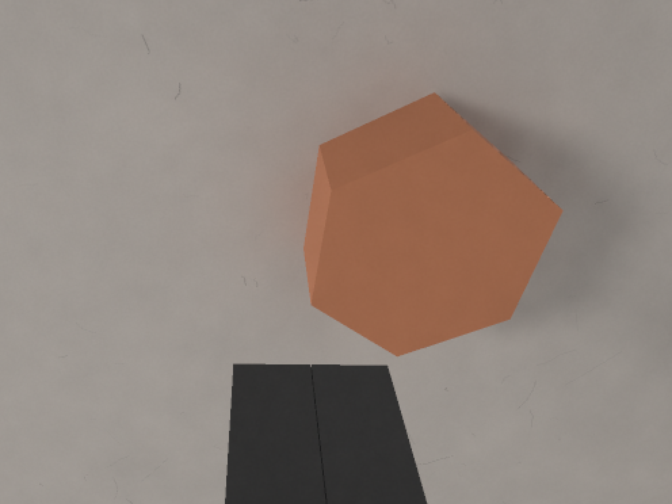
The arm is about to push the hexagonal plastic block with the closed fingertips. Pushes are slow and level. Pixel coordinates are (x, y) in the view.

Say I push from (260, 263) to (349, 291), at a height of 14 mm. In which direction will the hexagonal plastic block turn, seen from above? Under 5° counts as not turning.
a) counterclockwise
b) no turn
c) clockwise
a
